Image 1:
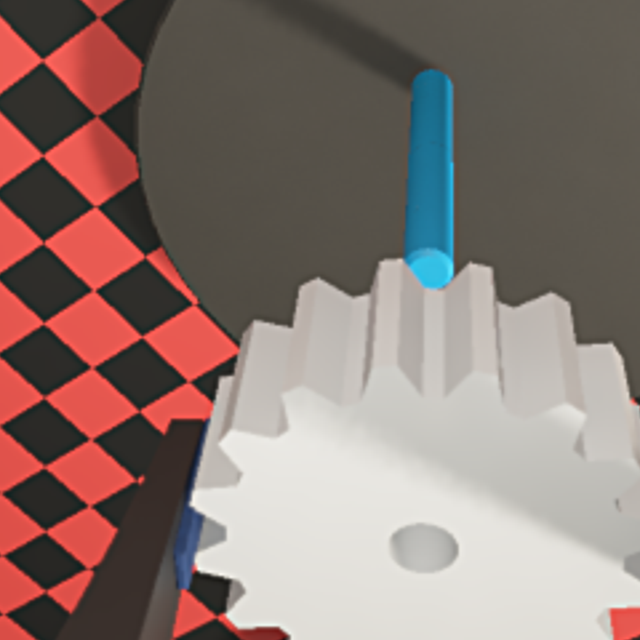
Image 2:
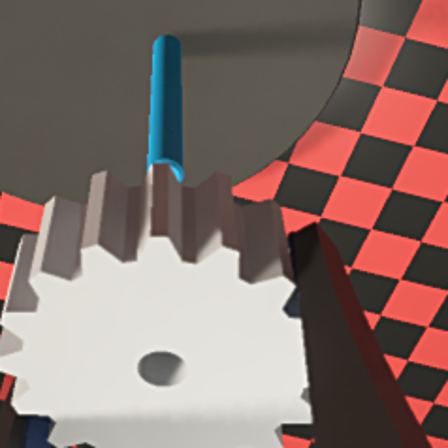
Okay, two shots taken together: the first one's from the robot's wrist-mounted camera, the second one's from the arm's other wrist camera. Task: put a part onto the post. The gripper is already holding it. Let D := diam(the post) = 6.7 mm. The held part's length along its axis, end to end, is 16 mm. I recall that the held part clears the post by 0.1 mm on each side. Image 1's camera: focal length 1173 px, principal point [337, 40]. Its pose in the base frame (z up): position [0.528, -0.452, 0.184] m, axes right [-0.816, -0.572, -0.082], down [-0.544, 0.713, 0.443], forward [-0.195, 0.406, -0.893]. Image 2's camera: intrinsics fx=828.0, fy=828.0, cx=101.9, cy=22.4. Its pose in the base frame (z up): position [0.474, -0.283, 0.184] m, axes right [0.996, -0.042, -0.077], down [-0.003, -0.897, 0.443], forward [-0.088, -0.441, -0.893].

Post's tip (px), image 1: [428, 272]
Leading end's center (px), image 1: [425, 430]
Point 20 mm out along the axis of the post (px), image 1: [426, 381]
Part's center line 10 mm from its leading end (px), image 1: [423, 503]
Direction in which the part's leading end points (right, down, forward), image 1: [0.08, -0.44, 0.89]
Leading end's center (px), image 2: [163, 286]
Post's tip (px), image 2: [165, 176]
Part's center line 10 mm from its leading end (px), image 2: [162, 337]
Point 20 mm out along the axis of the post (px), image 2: [164, 251]
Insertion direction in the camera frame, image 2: [0.08, -0.44, 0.89]
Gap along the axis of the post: 27.6 mm
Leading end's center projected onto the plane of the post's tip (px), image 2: [165, 176]
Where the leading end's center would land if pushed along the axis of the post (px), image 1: [428, 272]

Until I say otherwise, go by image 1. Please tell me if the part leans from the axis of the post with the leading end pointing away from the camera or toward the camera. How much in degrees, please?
0 degrees
